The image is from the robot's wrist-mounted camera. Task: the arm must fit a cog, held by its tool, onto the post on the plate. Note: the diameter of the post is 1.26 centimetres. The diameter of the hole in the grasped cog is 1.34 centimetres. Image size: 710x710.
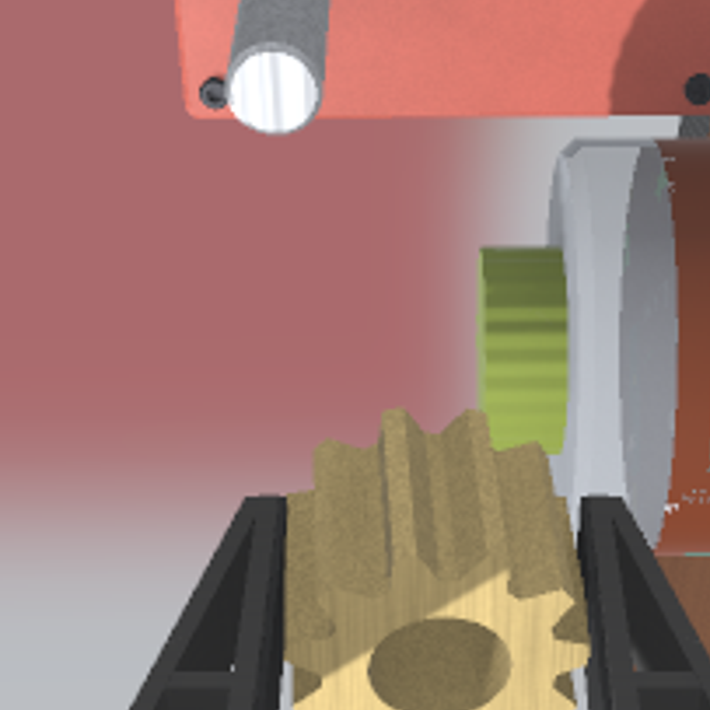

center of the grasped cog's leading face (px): x=424, y=518
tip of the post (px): x=273, y=92
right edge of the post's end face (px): x=316, y=95
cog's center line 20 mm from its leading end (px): x=438, y=658
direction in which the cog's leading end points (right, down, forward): [-0.07, -0.68, 0.73]
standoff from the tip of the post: 69 mm
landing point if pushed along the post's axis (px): x=417, y=190
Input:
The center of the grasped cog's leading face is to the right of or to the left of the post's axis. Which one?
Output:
right
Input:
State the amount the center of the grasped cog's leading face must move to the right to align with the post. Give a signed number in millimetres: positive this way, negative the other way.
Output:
-19
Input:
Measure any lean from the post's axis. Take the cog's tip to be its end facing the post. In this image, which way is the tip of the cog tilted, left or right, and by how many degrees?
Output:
Left, 3 degrees
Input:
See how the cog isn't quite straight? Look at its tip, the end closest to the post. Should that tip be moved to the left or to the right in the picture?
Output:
Right
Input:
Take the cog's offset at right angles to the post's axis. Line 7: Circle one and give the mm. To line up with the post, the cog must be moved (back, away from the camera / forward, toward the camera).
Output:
Forward, toward the camera, 13 mm
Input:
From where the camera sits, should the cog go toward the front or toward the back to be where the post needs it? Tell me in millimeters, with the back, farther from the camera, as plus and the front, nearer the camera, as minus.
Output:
-13 mm
